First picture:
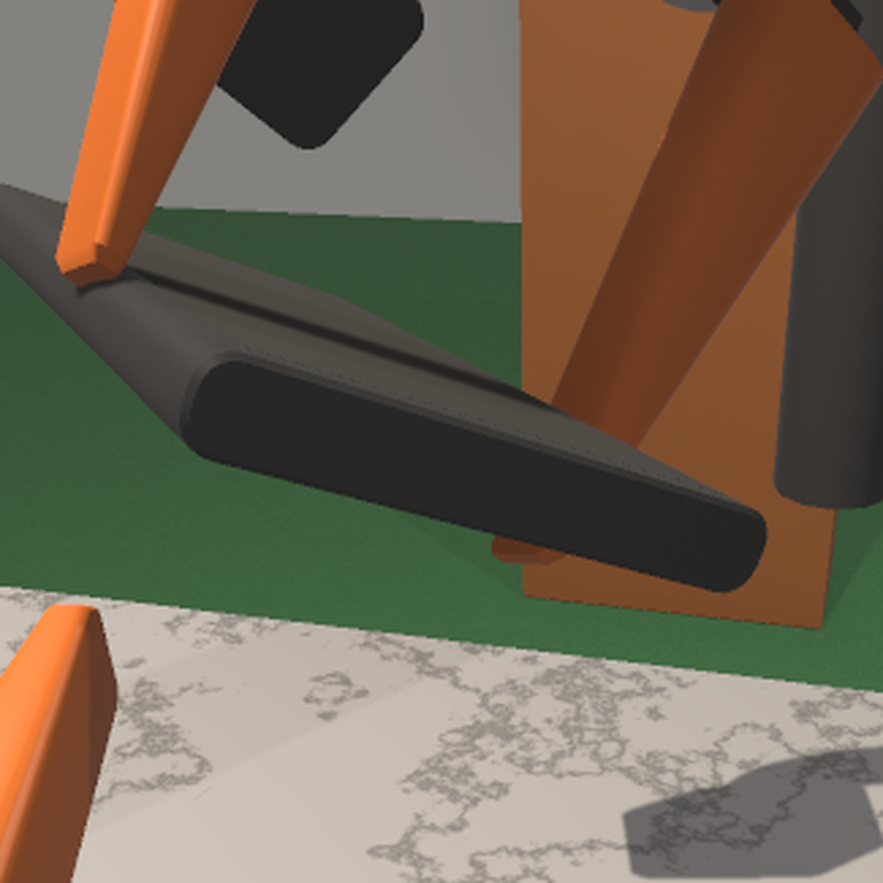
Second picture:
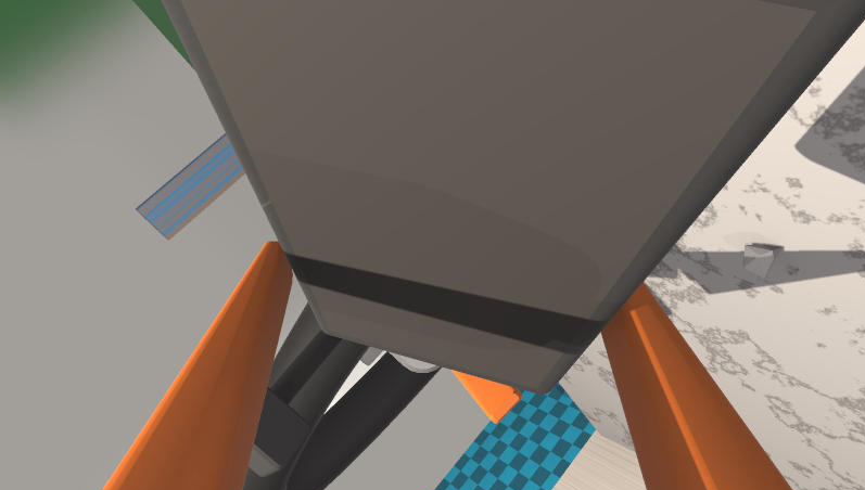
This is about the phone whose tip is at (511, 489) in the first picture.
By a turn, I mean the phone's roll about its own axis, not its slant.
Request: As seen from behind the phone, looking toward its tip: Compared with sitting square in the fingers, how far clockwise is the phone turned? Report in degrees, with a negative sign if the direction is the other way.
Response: 16.2
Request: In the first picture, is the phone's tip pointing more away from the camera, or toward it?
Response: Toward
